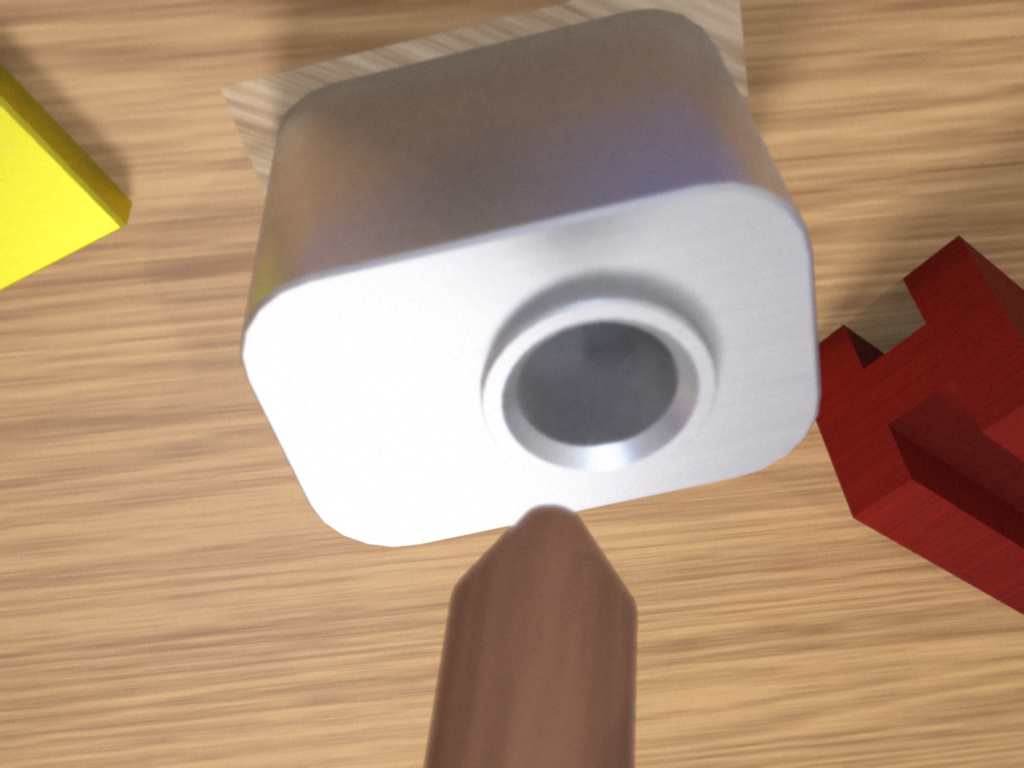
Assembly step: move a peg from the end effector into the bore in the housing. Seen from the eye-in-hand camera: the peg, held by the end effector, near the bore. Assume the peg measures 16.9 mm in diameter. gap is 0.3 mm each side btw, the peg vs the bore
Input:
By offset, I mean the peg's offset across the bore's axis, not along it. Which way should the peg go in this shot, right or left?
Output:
It should go right.

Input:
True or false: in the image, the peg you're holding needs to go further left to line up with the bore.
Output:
False

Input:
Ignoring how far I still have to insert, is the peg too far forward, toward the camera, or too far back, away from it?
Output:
It's too far back.

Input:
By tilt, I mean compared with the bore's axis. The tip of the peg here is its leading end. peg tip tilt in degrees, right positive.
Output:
10.3

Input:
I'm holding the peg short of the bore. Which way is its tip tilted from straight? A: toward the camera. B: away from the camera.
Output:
A

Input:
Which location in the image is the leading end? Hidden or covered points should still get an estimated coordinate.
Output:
(551, 522)

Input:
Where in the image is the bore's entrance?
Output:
(600, 398)

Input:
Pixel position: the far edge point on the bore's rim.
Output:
(608, 457)

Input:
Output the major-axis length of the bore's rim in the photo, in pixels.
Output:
165 px

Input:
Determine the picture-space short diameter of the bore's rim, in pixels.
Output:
123 px

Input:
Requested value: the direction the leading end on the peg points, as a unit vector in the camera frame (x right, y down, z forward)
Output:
[0.09, -0.71, 0.70]

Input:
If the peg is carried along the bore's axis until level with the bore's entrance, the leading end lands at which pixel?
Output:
(537, 417)

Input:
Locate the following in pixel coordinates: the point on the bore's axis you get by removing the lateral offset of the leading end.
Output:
(621, 503)
